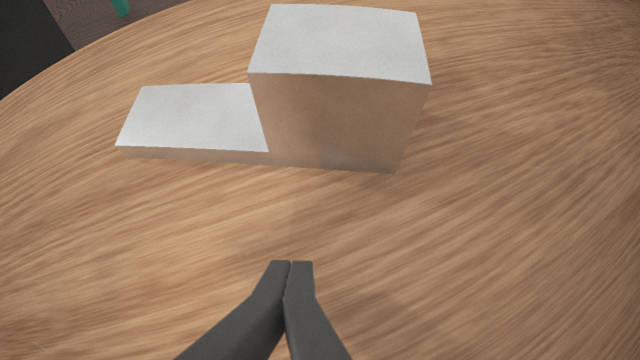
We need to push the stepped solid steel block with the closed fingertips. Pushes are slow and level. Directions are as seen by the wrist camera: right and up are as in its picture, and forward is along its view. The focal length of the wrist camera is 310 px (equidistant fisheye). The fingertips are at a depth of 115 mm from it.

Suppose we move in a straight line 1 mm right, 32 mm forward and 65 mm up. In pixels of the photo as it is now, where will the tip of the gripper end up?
(299, 123)

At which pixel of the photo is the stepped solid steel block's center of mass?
(299, 99)

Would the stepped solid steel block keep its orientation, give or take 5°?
Yes.

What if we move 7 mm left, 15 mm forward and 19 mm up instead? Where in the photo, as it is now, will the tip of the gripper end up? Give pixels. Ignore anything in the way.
(278, 224)

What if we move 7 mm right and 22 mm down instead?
(311, 328)

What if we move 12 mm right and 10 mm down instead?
(322, 303)

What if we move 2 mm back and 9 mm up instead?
(290, 258)

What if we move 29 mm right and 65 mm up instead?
(368, 110)

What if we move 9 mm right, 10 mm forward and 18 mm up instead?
(315, 230)
